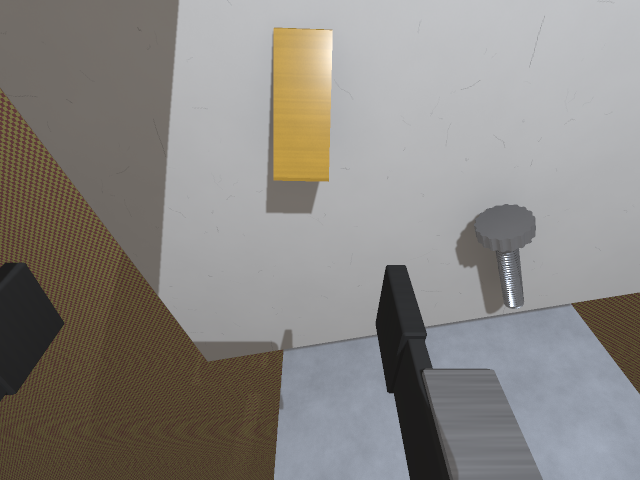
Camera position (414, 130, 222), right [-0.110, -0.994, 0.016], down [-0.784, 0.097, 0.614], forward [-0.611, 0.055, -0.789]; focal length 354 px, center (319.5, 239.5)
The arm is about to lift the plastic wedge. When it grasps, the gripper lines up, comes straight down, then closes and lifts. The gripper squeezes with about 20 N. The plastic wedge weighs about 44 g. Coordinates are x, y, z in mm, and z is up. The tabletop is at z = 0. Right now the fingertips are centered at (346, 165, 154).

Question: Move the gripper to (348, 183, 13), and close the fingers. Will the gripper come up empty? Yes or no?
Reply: Yes

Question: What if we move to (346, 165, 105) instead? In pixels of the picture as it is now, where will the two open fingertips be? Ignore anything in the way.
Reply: (123, 200) and (361, 202)

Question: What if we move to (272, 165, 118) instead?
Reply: (180, 345) and (369, 345)
